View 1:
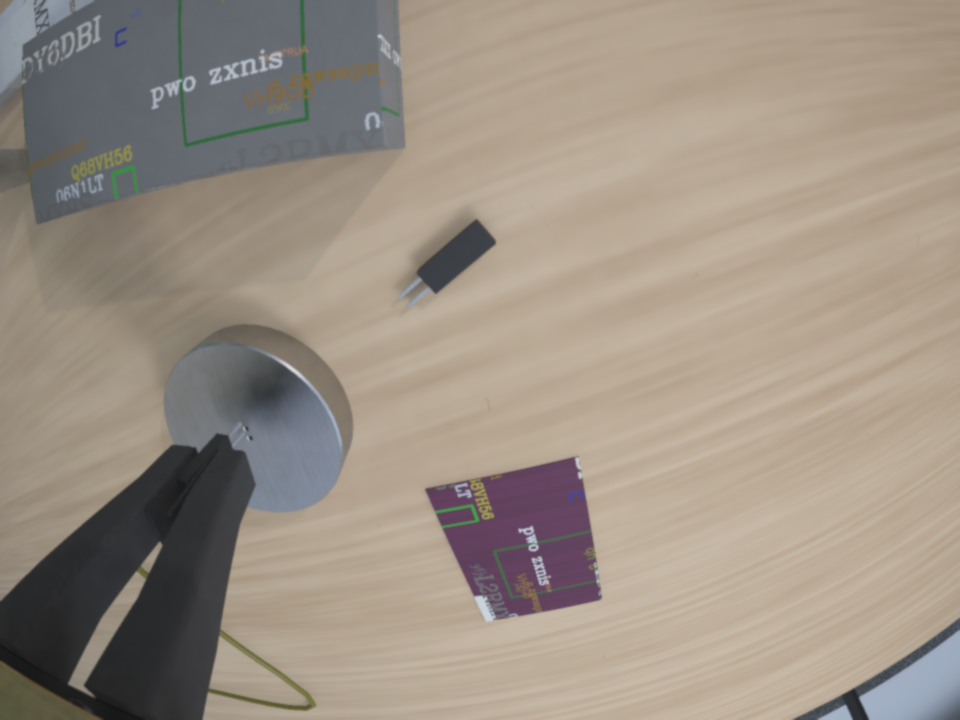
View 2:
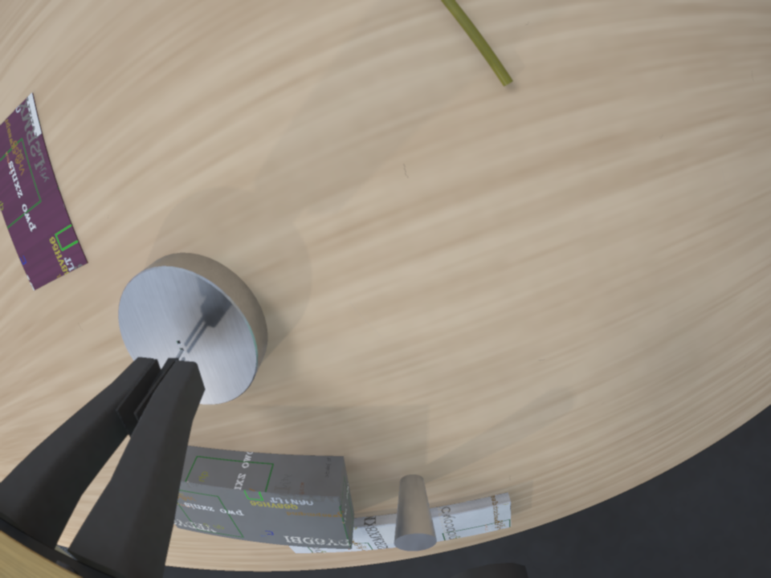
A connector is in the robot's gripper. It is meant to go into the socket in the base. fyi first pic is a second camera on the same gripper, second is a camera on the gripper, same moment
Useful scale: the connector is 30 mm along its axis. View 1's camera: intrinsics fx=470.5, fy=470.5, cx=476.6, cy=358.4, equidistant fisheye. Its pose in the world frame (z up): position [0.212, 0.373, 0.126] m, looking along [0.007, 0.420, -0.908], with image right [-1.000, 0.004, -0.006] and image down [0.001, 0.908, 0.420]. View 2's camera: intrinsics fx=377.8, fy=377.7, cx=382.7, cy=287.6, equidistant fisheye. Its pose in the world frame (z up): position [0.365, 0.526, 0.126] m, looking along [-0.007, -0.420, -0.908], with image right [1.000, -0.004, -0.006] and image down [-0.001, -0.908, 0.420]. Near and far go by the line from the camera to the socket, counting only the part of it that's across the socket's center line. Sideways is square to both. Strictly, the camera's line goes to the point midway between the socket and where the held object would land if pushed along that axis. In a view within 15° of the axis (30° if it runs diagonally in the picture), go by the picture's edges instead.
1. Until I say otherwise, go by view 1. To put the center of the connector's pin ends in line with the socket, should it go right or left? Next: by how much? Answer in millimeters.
Right, 2.8 mm

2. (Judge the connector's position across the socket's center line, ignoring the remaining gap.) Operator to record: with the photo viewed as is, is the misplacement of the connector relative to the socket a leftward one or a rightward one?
Leftward

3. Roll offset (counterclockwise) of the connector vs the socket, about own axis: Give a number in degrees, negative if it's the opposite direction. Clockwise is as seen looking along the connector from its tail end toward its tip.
-8

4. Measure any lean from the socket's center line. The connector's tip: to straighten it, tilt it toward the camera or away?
Away, by 8°.

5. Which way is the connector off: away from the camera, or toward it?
toward

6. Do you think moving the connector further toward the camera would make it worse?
Yes
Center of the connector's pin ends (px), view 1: (241, 428)
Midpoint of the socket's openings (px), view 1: (248, 433)
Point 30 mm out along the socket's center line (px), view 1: (205, 495)
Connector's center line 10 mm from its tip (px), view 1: (224, 447)
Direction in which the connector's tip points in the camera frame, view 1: [0.16, -0.46, 0.87]
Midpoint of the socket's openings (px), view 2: (180, 346)
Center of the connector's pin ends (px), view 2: (182, 354)
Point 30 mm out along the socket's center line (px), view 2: (144, 393)
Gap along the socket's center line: 1.3 mm
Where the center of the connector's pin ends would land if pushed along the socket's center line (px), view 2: (184, 352)
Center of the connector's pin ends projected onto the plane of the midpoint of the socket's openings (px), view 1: (243, 425)
